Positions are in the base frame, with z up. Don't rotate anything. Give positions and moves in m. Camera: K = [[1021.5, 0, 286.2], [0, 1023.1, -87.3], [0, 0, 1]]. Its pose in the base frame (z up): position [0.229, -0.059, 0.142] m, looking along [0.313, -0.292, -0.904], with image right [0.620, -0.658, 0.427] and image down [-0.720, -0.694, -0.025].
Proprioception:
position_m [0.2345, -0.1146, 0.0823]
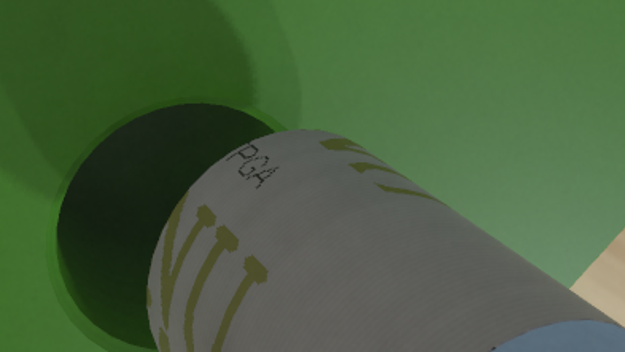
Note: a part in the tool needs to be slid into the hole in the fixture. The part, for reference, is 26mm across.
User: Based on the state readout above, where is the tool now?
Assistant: [0.2345, -0.1146, 0.0823]
